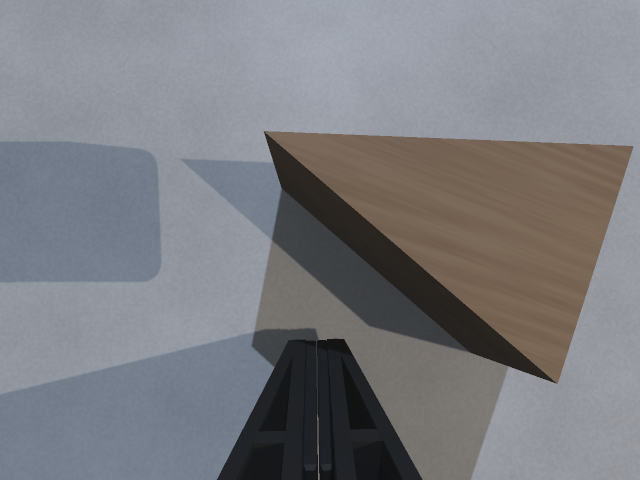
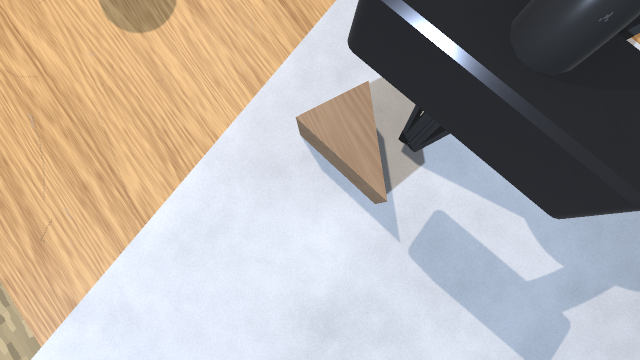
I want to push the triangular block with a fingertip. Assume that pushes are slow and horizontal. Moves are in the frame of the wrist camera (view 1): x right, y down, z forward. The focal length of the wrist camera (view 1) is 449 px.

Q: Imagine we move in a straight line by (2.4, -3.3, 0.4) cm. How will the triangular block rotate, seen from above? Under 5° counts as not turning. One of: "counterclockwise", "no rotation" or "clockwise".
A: clockwise

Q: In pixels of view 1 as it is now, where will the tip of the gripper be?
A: (433, 204)

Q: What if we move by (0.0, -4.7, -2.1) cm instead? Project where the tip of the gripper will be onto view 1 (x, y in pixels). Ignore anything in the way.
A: (316, 102)
